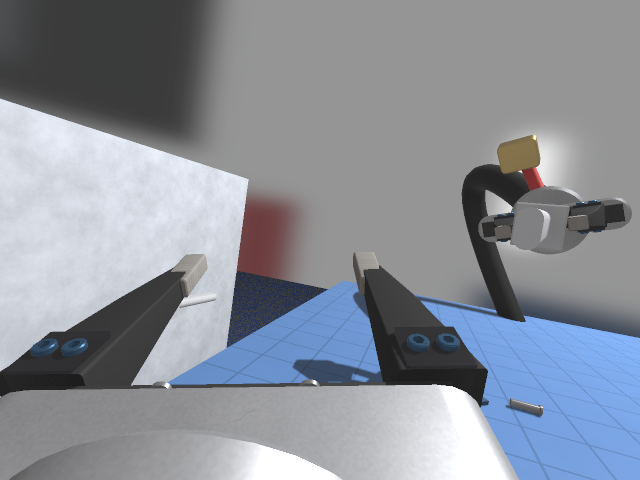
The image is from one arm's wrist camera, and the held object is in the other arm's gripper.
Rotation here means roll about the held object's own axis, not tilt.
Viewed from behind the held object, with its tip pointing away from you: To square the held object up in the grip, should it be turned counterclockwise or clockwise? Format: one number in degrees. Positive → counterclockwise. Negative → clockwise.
-16

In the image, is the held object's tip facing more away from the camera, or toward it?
toward

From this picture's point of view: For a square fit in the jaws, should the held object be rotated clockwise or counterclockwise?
counterclockwise

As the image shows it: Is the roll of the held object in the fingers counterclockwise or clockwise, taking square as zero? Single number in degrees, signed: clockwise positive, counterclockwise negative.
16
